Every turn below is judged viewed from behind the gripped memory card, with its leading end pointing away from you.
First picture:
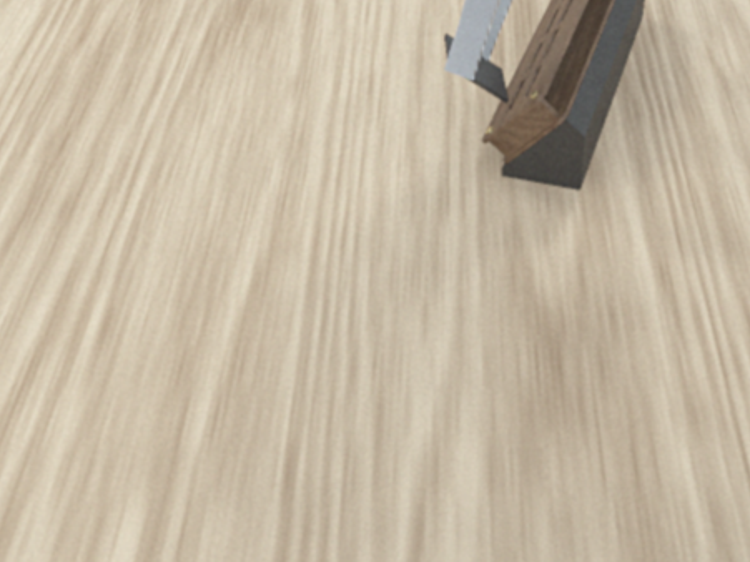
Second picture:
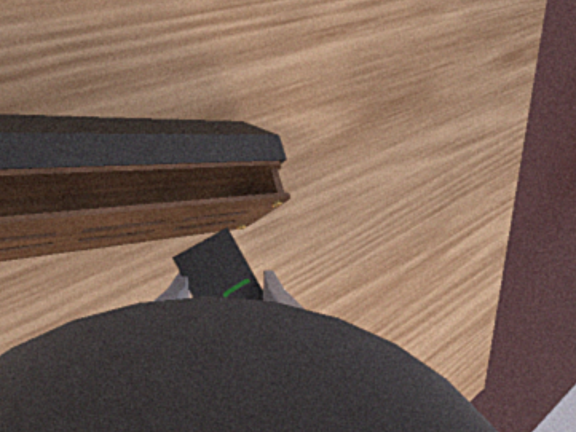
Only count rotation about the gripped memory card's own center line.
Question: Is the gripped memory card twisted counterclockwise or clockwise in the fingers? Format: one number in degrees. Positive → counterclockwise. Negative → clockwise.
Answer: -16
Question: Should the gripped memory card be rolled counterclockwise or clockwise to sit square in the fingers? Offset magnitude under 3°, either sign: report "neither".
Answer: counterclockwise
